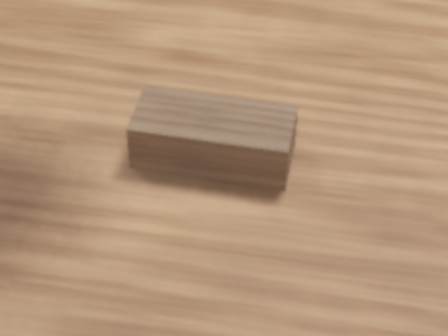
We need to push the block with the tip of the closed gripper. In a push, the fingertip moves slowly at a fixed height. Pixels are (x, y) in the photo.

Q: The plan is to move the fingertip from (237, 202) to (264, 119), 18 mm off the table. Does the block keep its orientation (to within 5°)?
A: No
